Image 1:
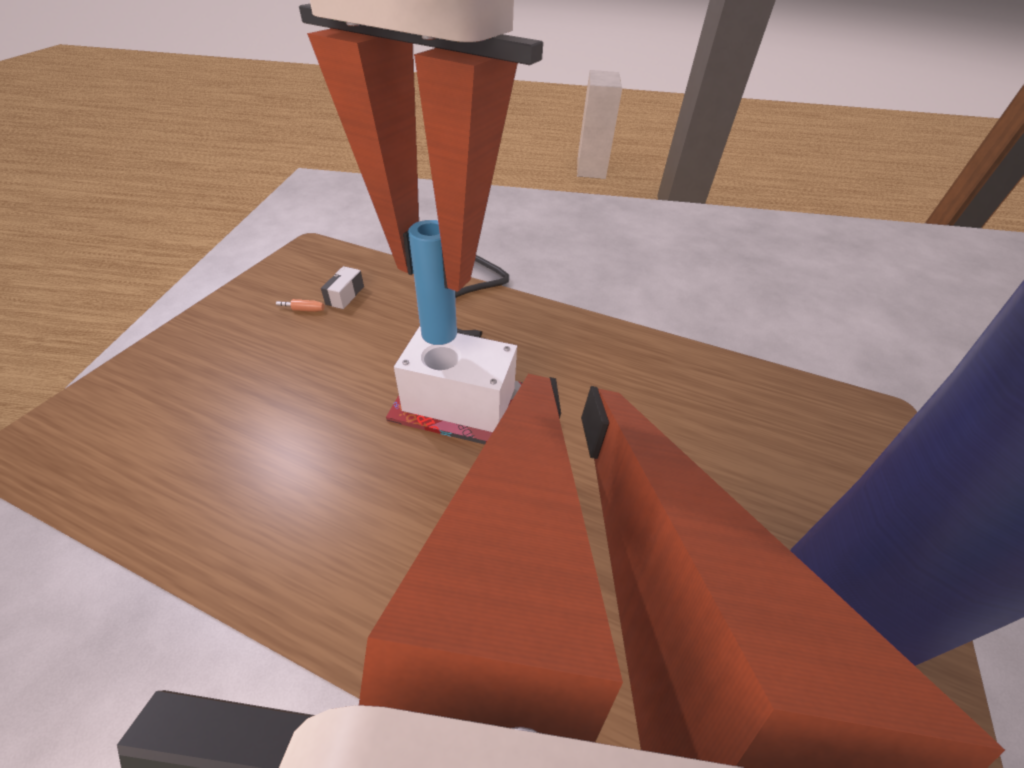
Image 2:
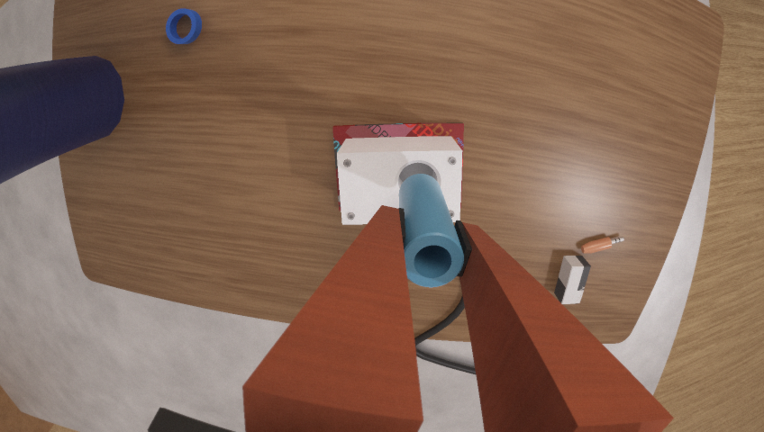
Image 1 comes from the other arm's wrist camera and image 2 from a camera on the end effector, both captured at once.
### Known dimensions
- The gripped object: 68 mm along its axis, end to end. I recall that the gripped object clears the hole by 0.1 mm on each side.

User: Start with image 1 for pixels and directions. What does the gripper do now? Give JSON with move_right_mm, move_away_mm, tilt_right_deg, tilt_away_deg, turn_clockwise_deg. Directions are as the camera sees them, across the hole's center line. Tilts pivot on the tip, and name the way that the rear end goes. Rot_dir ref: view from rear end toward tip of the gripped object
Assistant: {"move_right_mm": 0.0, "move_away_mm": 0.0, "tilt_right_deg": 0, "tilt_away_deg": 0, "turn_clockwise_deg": 0}
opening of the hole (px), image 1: [441, 356]
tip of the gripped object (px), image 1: [439, 333]
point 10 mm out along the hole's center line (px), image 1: [440, 344]
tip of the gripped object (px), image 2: [420, 194]
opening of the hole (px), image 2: [418, 182]
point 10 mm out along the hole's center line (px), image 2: [419, 188]
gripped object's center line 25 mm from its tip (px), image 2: [423, 213]
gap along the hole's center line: 18.7 mm
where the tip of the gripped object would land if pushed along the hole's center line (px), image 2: [418, 182]
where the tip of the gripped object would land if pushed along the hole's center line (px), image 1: [441, 356]
